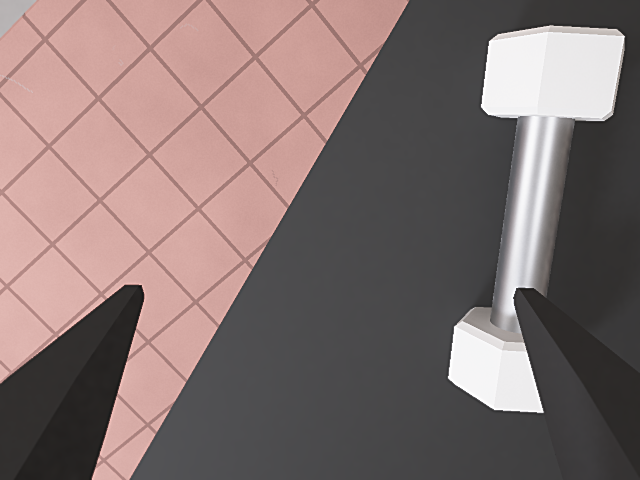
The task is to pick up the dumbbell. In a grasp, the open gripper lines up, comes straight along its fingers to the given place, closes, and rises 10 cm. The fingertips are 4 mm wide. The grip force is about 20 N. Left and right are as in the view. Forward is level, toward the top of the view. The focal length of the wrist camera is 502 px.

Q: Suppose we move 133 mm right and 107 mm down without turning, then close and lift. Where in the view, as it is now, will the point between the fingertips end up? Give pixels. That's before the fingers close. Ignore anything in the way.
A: (605, 223)

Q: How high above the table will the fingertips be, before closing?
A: 23 mm

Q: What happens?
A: It's held firmly, and lifts cleanly.

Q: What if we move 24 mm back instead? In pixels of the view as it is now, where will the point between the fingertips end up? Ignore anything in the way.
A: (327, 370)

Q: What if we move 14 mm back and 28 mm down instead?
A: (328, 304)

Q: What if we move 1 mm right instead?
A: (330, 291)

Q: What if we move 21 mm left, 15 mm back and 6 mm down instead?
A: (257, 330)
